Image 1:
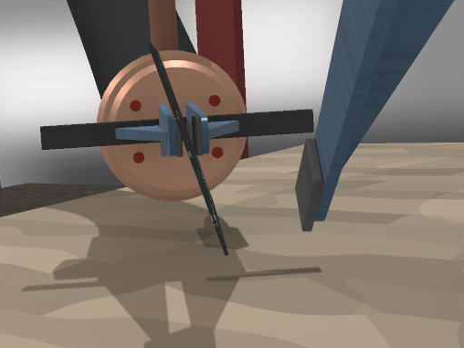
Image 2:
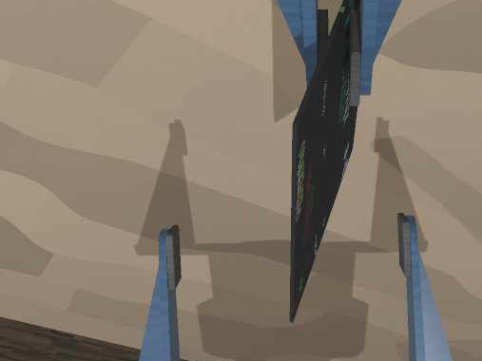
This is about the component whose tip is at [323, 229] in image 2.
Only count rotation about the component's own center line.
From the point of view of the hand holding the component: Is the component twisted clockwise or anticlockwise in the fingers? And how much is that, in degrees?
Clockwise, 17°
